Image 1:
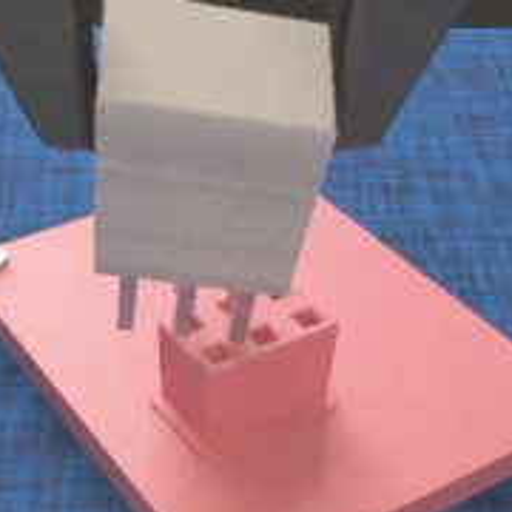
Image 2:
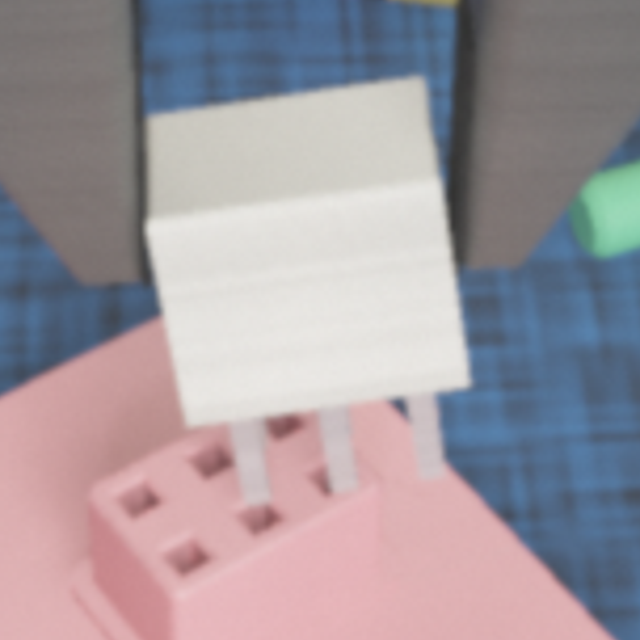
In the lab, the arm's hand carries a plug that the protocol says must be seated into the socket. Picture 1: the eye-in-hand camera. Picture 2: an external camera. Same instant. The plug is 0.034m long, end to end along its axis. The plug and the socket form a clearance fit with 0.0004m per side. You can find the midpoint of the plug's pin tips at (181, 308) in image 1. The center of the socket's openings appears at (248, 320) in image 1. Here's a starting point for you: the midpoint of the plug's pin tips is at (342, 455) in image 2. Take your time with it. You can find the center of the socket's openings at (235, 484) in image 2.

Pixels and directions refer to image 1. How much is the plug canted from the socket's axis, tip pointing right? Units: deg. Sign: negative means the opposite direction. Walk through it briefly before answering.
Tip at (181, 308)
30 mm back along its center line: (213, 99)
If it were straight, that would be at (176, 64)
The difference has a component of 37.9 px right
At about 8.89 px/mm, that's 37.9 / 8.89 = 4.3 mm
Its top leans asin(4.3 / 30) = 8° that way, so its tip points left
Answer: -8

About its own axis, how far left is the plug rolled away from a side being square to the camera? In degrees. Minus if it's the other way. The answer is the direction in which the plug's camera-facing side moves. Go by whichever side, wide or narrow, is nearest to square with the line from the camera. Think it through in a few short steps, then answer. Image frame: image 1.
Across its tip, its midline runs from (118, 300) to (243, 315)
Square to the camera, that would run from (119, 296) to (243, 320)
So it's rolled about 5° right
Answer: -5

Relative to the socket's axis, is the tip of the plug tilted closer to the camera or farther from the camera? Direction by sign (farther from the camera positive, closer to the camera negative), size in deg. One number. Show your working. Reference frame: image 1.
If it were straight, the plug would be seen about 57° from end-on
It's seen about 45° from end-on
Its top leans 57 - 45 = 12° closer to the camera, so its tip points farther from the camera
Answer: +12

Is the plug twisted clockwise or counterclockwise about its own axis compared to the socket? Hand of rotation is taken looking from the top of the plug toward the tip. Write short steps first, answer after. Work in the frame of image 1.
Across its tip, its midline runs from (118, 300) to (243, 315)
Matched to the socket, that would run from (126, 328) to (234, 289)
So it's rolled about 32° clockwise
Answer: Clockwise

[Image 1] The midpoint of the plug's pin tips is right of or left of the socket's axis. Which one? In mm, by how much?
9.9 mm left

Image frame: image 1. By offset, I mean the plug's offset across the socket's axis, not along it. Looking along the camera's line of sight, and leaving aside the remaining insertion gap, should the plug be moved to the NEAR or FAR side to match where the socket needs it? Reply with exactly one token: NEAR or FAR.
FAR

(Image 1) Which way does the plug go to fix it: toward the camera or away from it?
Away from the camera, 1.1 mm.
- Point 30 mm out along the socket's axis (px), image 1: (262, 86)
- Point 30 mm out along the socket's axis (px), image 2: (232, 262)
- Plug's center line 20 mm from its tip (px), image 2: (311, 280)
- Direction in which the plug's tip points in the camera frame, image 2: [0.13, 0.84, 0.52]
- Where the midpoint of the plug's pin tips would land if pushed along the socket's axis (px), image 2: (341, 473)
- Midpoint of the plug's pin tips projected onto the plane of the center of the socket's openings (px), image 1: (182, 323)
